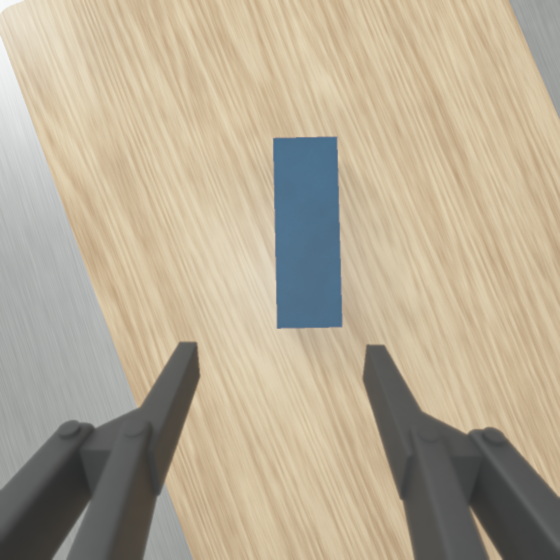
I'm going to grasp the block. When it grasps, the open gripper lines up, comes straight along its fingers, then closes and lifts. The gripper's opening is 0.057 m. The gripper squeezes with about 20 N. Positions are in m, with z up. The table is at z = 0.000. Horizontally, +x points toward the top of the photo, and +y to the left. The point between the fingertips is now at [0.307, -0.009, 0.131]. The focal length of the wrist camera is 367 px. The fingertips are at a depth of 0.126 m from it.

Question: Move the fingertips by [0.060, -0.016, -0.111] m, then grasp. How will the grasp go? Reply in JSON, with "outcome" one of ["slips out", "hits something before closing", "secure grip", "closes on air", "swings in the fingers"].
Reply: {"outcome": "secure grip"}

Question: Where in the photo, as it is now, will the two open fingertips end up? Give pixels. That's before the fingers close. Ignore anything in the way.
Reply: [263, 237] and [350, 238]

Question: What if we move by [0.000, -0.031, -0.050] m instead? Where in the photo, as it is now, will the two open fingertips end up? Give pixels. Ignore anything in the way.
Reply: [285, 341] and [404, 342]
